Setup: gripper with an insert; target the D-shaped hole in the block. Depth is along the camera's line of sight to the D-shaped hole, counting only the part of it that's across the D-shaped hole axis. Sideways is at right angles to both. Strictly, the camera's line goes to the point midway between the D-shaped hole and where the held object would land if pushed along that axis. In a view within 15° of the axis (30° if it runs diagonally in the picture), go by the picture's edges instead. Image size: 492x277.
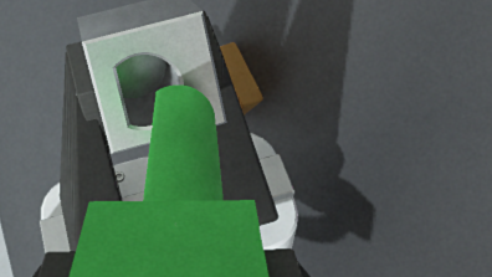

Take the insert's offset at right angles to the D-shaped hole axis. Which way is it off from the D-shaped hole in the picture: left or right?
Right

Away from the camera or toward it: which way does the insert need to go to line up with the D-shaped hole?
toward

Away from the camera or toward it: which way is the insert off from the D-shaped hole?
away

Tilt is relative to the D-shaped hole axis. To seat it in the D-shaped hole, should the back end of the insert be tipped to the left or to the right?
right

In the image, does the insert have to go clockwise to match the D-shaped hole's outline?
No.

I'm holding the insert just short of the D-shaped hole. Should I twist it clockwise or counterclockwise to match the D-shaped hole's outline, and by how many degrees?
Counterclockwise, 11 degrees.

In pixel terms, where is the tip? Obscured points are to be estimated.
[178, 120]

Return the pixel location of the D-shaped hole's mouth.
[144, 91]

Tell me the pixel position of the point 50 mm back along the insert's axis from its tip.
[175, 208]

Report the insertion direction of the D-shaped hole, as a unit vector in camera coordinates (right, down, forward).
[-0.17, -0.23, 0.96]

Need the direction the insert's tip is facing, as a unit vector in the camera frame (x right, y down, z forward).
[0.01, -0.28, 0.96]

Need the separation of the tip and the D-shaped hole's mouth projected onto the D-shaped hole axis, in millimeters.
3 mm

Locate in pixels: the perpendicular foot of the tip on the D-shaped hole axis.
[145, 95]

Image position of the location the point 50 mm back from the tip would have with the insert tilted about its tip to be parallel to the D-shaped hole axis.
[218, 195]

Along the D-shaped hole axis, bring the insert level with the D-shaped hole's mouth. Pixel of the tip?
[176, 116]
